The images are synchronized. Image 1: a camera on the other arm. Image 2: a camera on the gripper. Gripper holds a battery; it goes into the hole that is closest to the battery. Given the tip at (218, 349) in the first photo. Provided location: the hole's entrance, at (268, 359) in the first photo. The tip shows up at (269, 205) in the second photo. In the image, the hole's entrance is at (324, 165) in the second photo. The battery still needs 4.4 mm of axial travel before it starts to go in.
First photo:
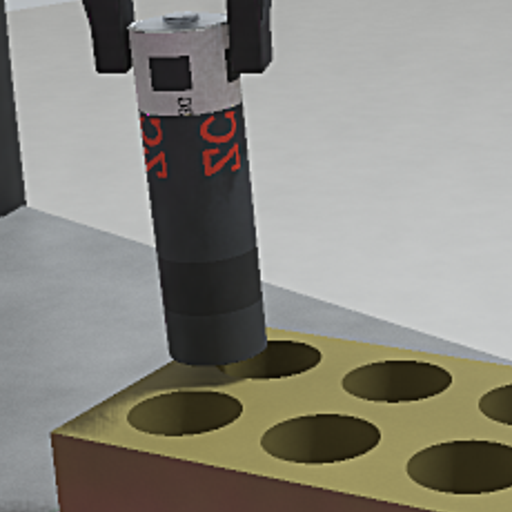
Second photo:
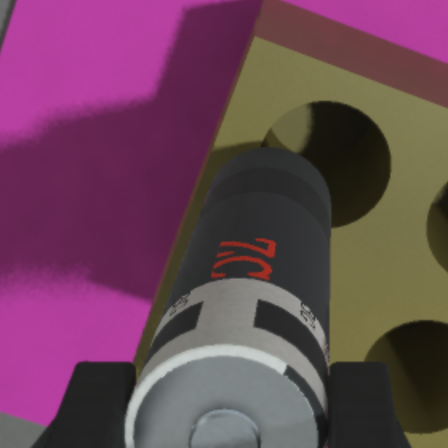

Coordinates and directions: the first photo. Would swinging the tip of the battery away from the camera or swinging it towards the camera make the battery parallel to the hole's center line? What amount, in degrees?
0°
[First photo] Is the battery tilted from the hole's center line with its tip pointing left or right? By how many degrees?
2° right
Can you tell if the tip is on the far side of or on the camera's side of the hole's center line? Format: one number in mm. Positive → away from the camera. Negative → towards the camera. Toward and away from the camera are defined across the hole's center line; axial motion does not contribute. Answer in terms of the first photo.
-3
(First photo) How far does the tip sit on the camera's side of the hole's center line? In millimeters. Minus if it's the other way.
+3
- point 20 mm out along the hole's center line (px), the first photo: (262, 271)
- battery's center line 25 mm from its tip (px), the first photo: (205, 237)
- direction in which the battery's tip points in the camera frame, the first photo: [0.06, 0.93, 0.35]
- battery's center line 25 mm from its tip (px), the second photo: (258, 264)
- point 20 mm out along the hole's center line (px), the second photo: (327, 204)
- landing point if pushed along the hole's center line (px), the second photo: (270, 197)
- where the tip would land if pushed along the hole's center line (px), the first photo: (220, 368)
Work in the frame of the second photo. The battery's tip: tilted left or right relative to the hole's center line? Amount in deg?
2° right
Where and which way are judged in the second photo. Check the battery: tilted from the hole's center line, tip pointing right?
yes
